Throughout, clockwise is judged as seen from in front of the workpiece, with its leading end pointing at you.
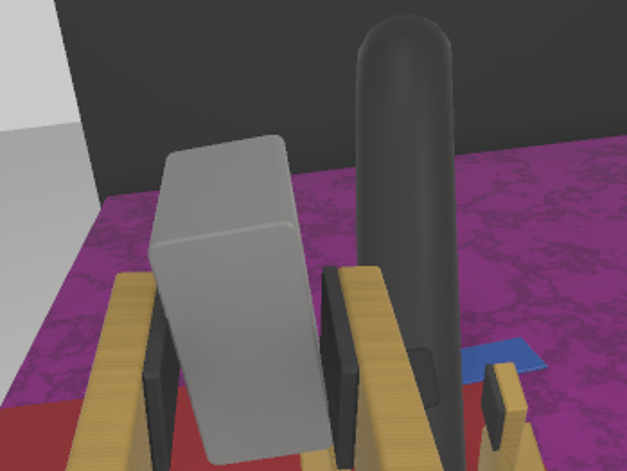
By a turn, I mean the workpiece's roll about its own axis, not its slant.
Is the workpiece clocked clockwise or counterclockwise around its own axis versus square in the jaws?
clockwise
